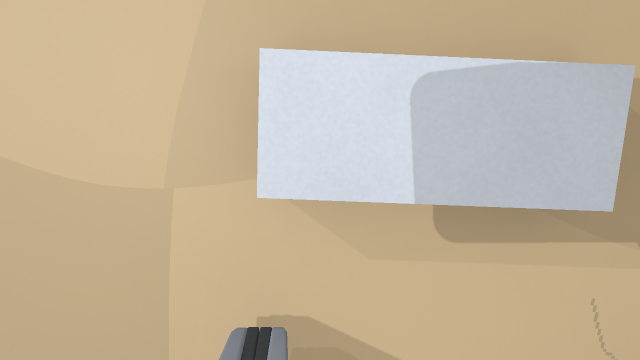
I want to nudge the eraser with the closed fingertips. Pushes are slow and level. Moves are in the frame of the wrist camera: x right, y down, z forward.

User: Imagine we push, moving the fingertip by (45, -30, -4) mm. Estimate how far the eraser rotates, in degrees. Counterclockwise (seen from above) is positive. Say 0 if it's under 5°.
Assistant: 13

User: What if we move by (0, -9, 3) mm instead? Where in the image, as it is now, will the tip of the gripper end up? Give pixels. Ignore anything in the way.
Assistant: (263, 280)
